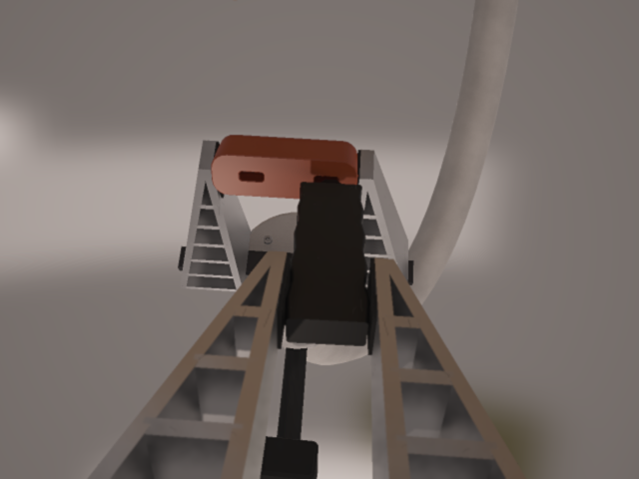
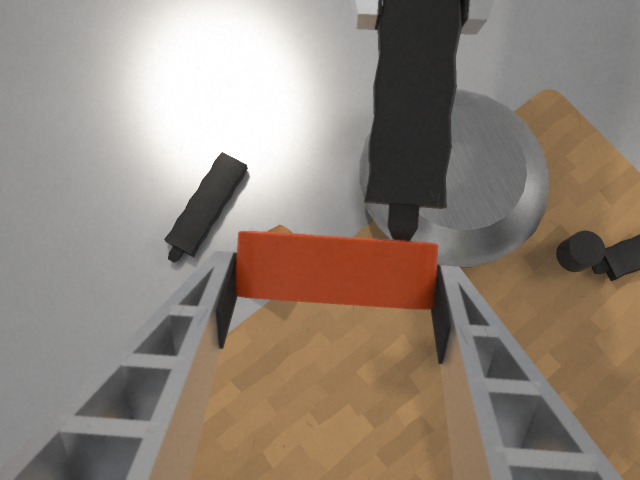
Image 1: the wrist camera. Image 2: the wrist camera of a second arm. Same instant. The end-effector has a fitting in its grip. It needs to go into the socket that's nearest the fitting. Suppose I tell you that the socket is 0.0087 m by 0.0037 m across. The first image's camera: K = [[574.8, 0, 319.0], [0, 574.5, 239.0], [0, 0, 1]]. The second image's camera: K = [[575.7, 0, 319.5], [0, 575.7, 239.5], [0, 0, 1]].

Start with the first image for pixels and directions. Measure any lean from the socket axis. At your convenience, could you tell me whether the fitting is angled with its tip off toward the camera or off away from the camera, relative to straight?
Away
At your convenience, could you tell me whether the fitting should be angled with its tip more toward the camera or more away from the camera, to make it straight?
Toward
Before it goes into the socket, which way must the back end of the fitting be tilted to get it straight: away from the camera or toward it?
The back end must be tilted 2° away from the camera.
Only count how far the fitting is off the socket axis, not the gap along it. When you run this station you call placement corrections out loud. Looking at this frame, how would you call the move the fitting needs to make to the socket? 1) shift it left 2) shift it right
1
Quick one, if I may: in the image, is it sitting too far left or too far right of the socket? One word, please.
right
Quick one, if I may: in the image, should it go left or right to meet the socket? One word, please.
left
